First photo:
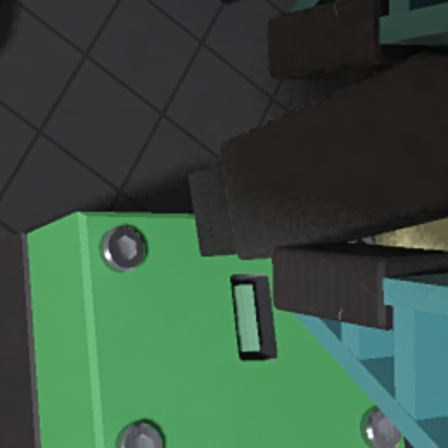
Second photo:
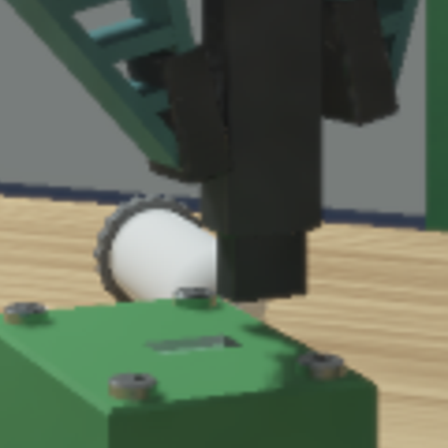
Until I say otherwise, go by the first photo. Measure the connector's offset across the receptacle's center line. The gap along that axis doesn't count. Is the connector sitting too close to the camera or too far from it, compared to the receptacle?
Too close
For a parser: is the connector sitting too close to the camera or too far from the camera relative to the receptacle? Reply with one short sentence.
It is too close to the camera.
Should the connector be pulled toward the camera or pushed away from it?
pushed
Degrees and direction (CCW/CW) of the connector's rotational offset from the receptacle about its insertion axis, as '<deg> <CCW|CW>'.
3 CCW
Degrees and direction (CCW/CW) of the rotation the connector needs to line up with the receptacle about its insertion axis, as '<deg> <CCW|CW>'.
3 CW
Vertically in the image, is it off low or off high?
High
